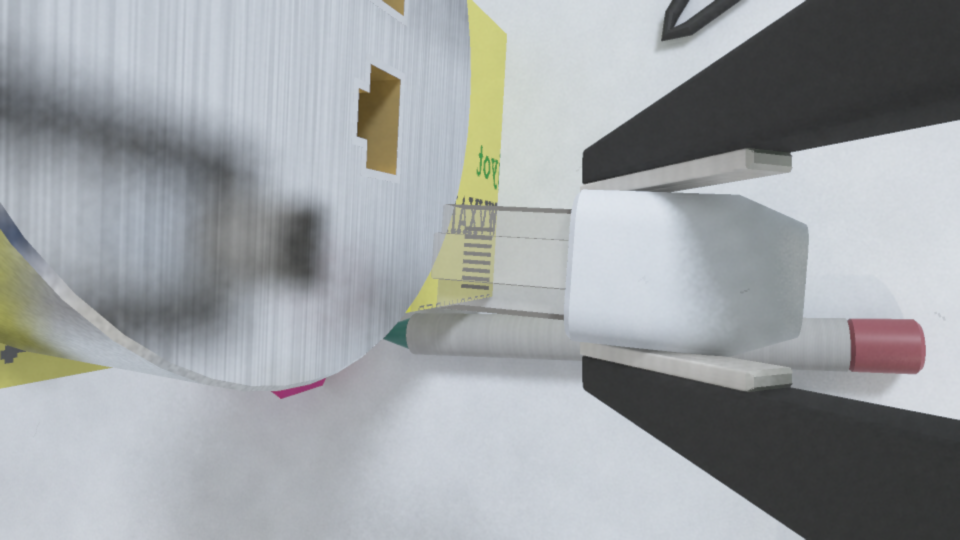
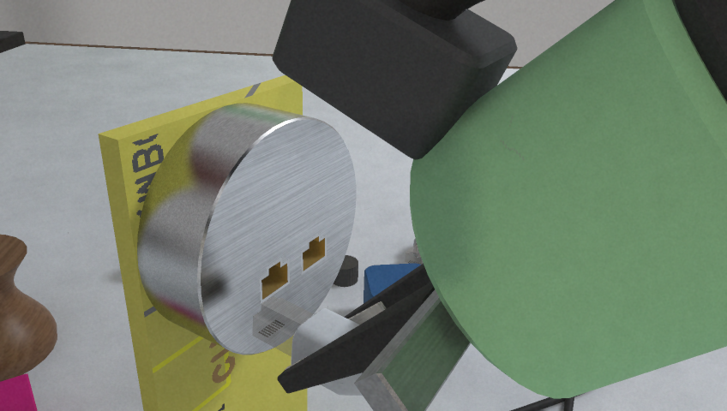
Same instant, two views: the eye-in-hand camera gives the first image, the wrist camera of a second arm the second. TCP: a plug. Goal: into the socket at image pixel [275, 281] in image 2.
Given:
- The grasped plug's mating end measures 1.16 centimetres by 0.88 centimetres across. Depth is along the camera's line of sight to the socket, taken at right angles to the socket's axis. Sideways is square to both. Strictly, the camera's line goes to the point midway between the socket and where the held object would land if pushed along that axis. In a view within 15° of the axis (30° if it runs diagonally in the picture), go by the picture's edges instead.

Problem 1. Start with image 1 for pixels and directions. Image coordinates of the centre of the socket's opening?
[383, 122]
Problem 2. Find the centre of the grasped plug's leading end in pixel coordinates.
[449, 256]
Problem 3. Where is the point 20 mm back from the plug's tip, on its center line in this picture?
[625, 268]
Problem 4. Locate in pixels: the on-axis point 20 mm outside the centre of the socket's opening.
[541, 118]
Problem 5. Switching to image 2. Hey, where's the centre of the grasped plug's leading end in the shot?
[266, 315]
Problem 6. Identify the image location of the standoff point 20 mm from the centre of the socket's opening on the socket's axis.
[327, 302]
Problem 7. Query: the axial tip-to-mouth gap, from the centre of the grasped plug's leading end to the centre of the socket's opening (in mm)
10.0
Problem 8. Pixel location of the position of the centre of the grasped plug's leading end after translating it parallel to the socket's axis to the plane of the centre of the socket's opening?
[239, 304]
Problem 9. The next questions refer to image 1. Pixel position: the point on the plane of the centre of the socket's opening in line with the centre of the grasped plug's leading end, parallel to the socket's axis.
[375, 251]
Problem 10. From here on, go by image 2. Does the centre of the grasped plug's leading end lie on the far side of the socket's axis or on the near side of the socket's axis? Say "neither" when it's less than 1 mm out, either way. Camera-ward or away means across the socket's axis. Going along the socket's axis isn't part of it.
near side
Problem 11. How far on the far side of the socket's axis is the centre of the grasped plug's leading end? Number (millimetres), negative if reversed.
-12.0
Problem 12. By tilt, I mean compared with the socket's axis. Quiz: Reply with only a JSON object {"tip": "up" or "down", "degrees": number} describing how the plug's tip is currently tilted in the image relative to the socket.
{"tip": "up", "degrees": 3}
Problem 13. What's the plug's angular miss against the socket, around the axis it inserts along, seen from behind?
2 degrees clockwise
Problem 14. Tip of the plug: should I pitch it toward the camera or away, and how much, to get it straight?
Away, 2°
